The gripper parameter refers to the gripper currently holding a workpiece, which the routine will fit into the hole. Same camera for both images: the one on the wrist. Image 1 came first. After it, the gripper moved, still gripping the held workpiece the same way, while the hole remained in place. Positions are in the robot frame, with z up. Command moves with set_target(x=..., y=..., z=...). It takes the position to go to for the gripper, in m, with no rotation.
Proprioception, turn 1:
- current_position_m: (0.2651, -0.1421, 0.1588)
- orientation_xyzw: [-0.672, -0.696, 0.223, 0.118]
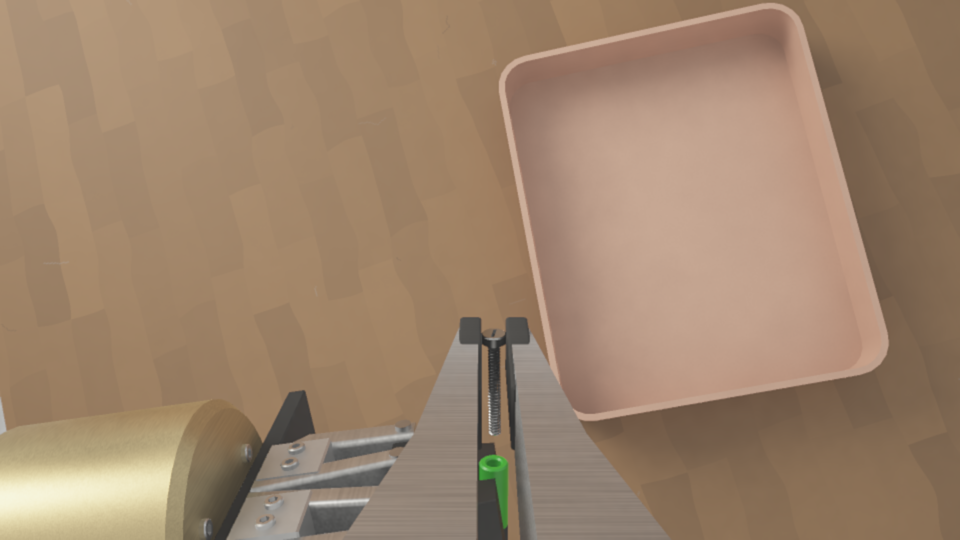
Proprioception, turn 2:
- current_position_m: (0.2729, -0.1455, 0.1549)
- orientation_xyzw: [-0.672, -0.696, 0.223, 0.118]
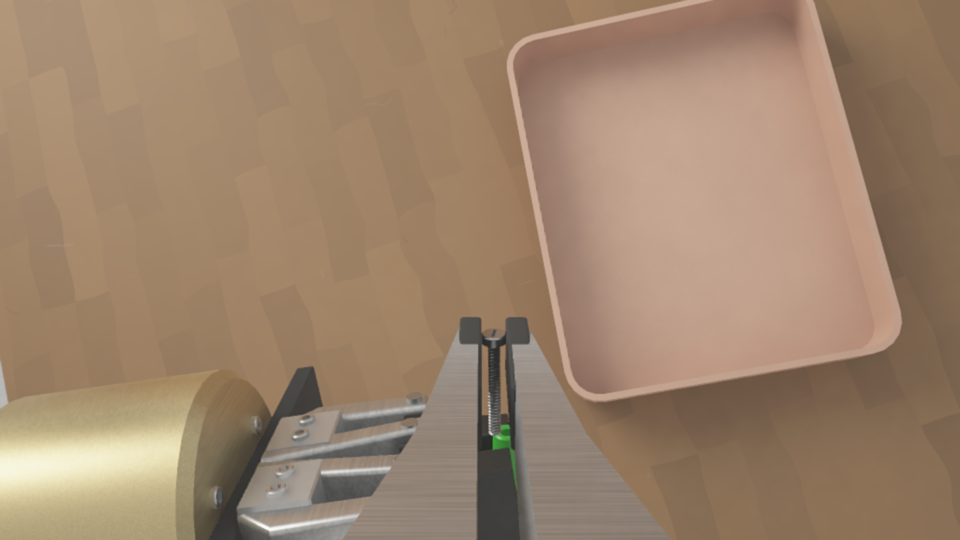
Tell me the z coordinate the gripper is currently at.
0.1549 m
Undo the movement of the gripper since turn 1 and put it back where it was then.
set_target(x=0.2651, y=-0.1421, z=0.1588)
